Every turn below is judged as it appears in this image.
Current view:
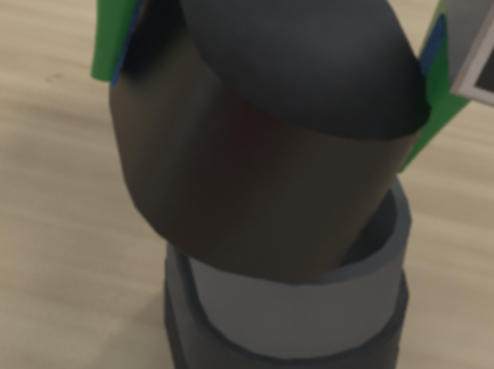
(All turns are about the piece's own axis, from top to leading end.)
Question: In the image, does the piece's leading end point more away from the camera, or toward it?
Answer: Away

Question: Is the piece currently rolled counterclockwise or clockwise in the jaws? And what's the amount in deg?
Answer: 19° counterclockwise

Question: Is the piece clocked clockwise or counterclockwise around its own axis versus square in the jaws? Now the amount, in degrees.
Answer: 19° counterclockwise
